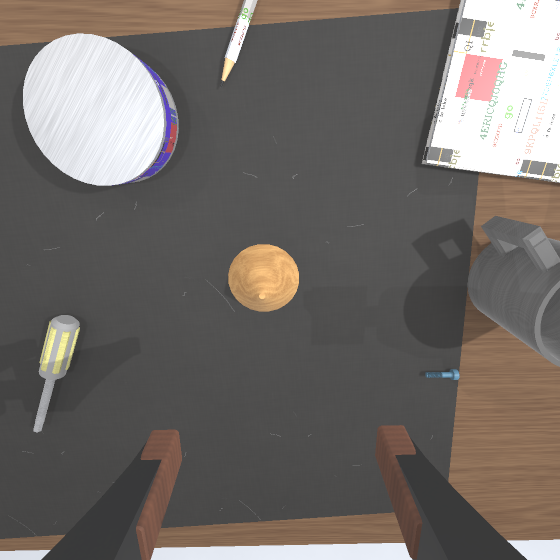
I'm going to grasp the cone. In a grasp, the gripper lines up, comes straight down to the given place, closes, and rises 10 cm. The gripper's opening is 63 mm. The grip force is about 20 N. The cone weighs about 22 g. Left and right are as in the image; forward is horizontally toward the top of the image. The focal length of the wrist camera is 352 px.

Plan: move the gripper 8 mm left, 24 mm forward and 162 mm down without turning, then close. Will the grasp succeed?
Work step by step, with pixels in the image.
Open fingertips: (223, 251) and (308, 250)
Their height above the table: 21 mm
Way in: clear.
Between the pads: nothing. They close 8 mm to the side of it.
Answer: No
